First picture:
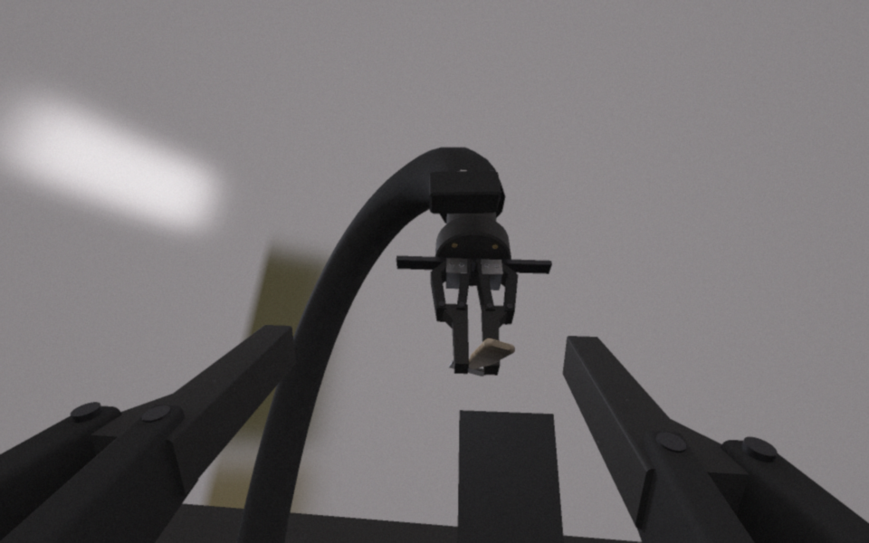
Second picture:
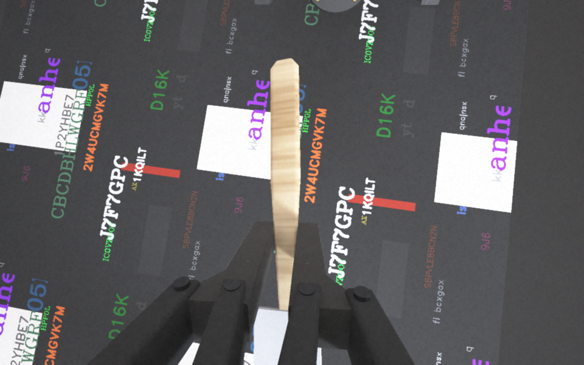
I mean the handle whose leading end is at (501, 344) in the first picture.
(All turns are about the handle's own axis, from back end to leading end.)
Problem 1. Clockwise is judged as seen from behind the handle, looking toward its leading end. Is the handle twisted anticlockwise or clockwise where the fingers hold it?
anticlockwise
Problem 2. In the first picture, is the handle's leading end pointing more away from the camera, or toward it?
toward
